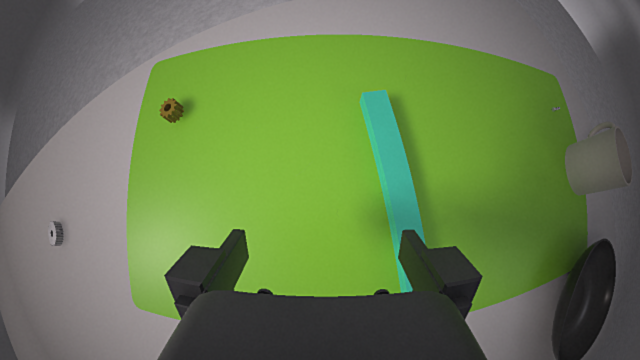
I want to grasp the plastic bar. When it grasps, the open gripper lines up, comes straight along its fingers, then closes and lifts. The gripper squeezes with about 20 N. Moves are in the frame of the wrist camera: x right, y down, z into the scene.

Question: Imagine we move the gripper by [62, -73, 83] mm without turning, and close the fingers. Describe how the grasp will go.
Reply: It's held firmly, and lifts cleanly.

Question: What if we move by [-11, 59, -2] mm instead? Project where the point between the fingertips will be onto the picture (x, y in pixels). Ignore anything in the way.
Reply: [303, 337]

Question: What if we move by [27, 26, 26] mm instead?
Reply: [363, 271]

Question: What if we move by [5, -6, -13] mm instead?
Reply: [334, 240]

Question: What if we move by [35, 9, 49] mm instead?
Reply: [369, 237]
